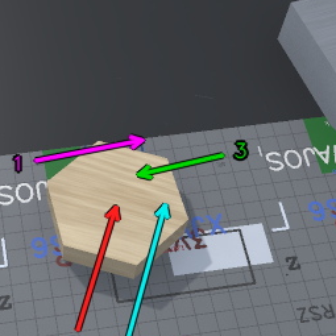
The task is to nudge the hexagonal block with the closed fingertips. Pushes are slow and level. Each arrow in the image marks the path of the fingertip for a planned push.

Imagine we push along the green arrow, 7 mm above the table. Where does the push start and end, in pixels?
From (222, 155) to (139, 174)

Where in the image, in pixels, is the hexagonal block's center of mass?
(115, 208)

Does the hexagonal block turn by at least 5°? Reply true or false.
true
